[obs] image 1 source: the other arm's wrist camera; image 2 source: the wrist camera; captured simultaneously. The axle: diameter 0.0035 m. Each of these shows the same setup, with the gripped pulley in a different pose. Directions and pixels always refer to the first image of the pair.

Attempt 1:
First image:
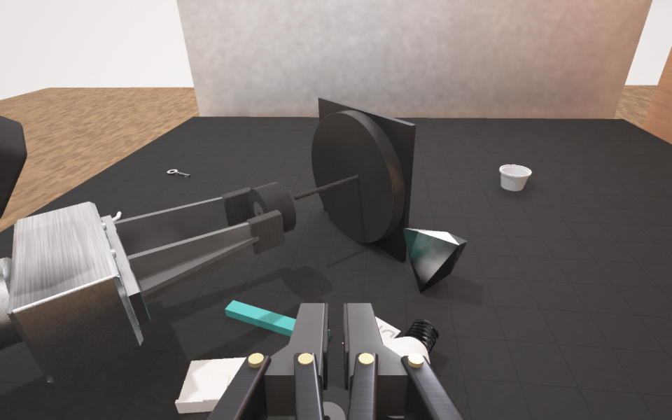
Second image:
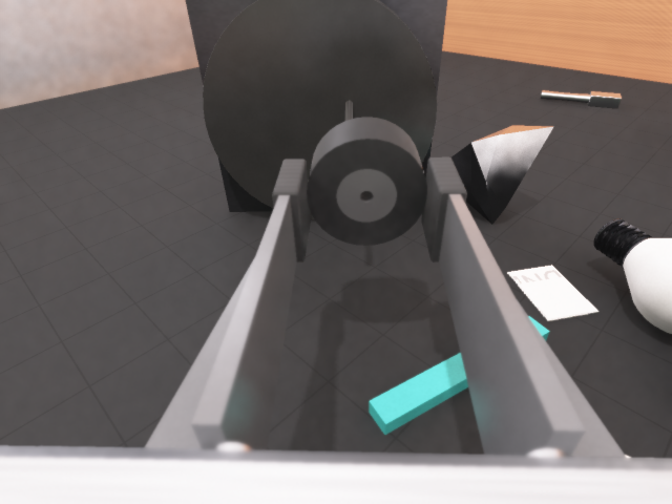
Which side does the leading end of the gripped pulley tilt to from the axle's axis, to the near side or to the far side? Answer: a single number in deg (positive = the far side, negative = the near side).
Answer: 0

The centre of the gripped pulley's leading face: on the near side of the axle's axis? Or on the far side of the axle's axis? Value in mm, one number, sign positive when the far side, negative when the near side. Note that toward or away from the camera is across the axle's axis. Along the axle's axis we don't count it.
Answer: -5

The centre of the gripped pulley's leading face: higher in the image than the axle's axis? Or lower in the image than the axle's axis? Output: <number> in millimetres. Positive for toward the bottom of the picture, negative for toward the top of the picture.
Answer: +3
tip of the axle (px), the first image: (294,197)
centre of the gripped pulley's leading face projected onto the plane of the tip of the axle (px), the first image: (299,201)
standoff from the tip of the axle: 13 mm

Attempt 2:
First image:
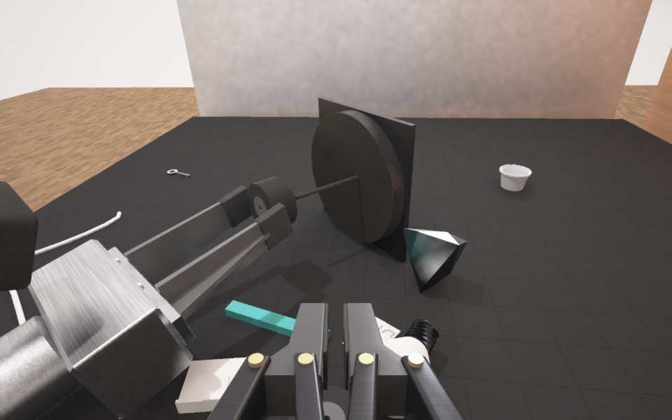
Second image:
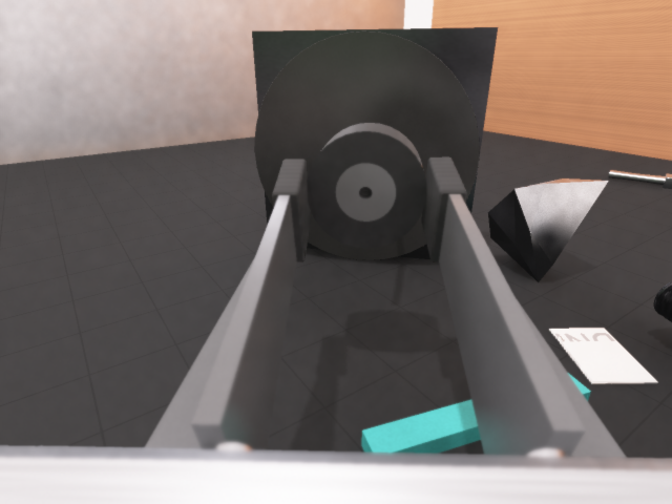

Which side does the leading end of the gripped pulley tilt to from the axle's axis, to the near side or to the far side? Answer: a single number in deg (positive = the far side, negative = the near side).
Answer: +5

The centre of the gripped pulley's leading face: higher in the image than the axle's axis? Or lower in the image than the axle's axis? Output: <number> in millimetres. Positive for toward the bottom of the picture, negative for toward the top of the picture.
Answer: -1
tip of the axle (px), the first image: (294,197)
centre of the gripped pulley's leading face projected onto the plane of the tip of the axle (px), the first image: (294,196)
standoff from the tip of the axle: 9 mm

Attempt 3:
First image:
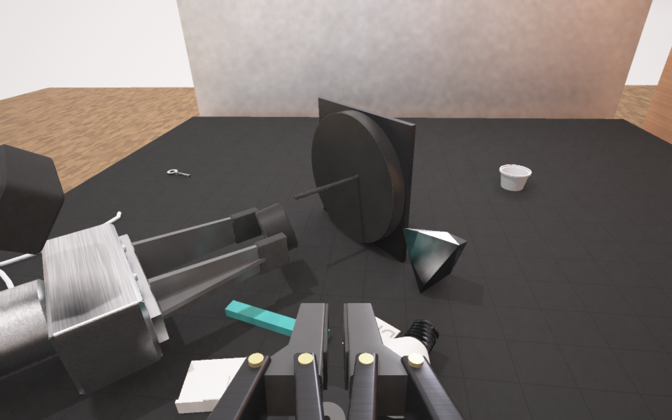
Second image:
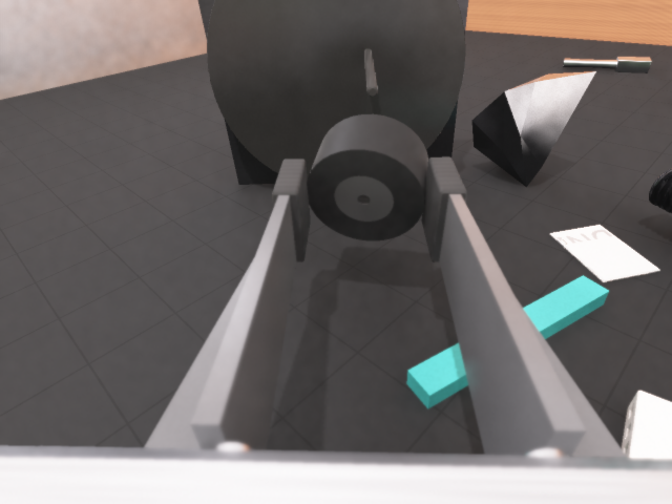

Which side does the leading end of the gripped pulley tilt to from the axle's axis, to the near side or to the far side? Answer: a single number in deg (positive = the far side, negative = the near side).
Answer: -16

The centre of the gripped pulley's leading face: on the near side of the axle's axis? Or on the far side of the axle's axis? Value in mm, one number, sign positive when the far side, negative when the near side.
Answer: +11

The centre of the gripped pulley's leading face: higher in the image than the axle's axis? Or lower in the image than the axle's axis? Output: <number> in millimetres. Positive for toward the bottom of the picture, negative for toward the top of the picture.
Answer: +17
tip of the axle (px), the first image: (294,197)
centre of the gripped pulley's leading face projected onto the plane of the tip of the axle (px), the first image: (296,221)
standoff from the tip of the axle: 8 mm

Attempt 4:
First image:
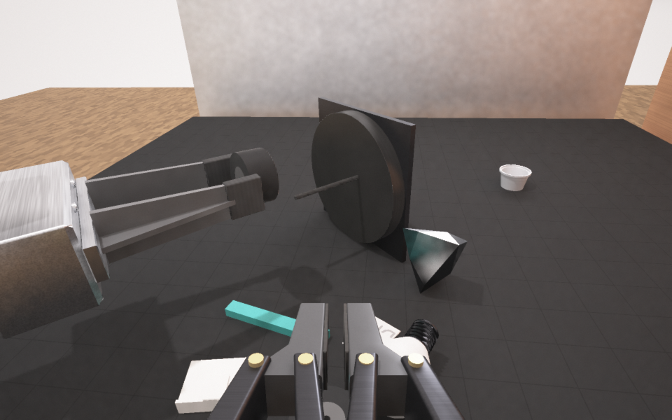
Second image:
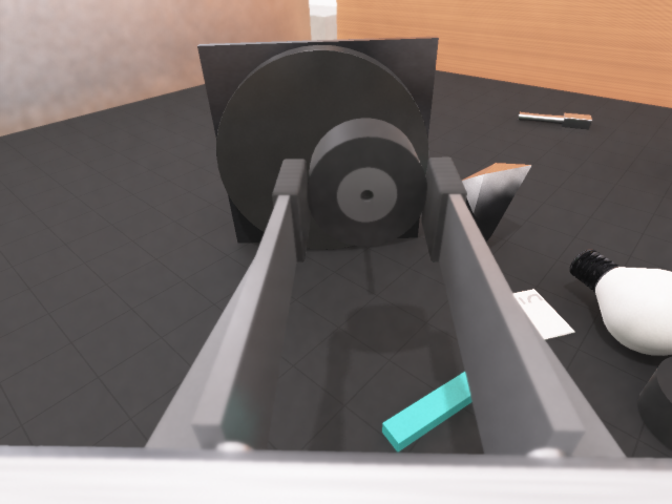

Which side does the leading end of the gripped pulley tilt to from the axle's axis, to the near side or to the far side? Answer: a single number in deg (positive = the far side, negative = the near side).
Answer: +1

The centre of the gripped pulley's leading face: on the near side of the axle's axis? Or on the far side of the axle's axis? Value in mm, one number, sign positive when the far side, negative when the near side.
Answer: -13

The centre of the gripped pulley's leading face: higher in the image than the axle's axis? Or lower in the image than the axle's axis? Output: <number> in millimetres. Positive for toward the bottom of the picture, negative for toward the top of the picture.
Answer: -22
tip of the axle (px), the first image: (294,197)
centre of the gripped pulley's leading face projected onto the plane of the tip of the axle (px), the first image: (293,166)
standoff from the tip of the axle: 20 mm

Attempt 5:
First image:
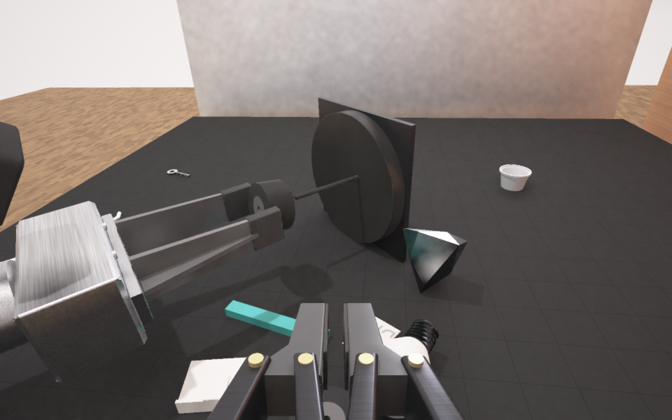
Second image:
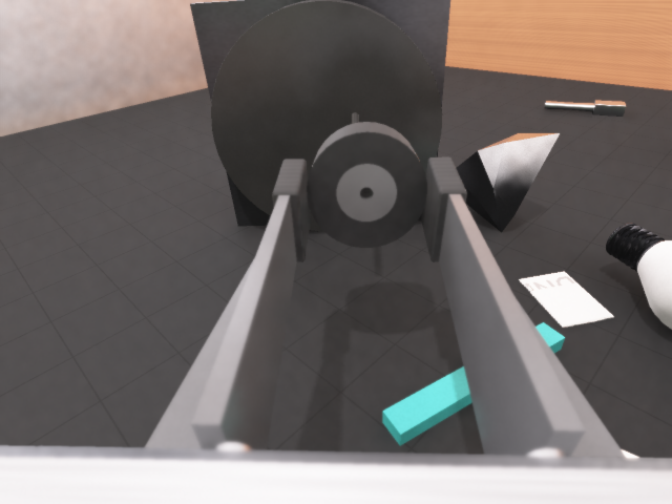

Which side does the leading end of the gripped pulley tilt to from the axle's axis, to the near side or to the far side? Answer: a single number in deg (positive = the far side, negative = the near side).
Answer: +4

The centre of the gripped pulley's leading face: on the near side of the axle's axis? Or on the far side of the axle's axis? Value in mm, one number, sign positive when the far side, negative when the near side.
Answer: -3

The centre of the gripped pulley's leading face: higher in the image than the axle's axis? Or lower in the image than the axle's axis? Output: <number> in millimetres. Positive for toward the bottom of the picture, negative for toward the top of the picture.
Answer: +2
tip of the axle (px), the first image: (294,197)
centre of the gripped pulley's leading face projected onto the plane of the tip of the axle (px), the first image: (297,199)
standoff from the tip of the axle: 12 mm
